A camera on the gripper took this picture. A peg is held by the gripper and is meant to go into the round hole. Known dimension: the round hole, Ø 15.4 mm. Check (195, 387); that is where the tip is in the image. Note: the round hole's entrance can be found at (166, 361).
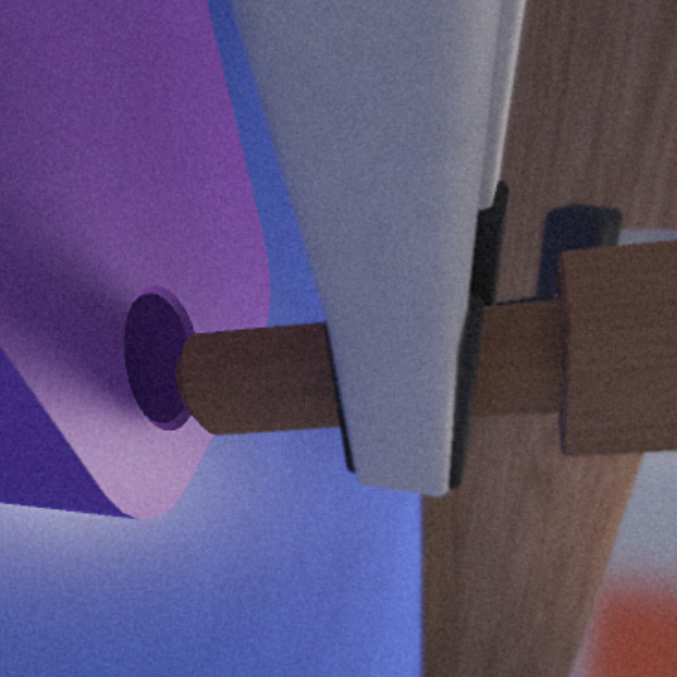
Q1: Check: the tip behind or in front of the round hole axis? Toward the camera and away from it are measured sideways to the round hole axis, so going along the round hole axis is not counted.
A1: behind
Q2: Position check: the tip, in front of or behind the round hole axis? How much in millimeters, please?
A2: behind, 2 mm
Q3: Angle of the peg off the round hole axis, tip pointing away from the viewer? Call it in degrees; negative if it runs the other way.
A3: 1
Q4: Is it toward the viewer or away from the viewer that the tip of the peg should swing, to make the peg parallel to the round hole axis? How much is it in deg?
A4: toward, 1°
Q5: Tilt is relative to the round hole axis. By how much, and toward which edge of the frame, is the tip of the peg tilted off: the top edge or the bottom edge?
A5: 9° toward the bottom edge
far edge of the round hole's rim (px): (197, 365)
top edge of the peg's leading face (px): (189, 351)
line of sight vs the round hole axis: 60°
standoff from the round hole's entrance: 3 mm
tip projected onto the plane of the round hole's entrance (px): (175, 384)
